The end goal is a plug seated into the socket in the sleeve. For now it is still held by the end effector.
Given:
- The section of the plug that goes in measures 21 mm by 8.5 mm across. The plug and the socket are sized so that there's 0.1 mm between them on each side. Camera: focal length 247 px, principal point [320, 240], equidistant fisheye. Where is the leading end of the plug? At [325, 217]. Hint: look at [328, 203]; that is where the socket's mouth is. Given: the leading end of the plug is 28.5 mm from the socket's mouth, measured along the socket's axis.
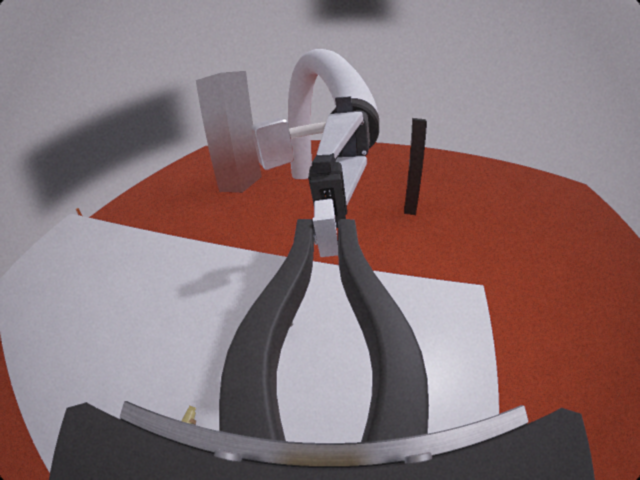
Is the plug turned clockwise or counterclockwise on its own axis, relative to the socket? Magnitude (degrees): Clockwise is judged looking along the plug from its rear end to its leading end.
1° clockwise
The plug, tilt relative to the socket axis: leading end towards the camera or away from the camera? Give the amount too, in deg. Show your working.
If it were straight, the plug would be seen about 35° from end-on
It's seen about 37° from end-on
Its rear end leans 37 - 35 = 2° away from the camera, so its leading end points towards the camera
So: 2° towards
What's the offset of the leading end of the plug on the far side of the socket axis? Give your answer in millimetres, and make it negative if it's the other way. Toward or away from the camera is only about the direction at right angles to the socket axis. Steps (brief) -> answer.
Leading end at [325, 217], socket at [328, 203]
Gap along the axis ≈ 28.5 mm
Pushed straight in, it lands at [325, 189]
Its miss has a component of 13.2 px towards the camera
Scale that way ≈ 1.43 px/mm
Offset = 13.2 / 1.43 = 9.2 mm
So: -9.2
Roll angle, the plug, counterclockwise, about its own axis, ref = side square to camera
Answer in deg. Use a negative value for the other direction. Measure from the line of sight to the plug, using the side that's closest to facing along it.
+5
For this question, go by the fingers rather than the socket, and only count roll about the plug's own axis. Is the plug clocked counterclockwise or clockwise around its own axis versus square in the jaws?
counterclockwise
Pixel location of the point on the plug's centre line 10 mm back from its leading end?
[326, 230]
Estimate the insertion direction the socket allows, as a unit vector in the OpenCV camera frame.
[0.02, -0.65, 0.76]
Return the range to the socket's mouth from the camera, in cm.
15.2 cm
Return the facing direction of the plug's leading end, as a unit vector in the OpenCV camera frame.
[-0.01, -0.68, 0.74]
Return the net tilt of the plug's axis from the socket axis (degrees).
3
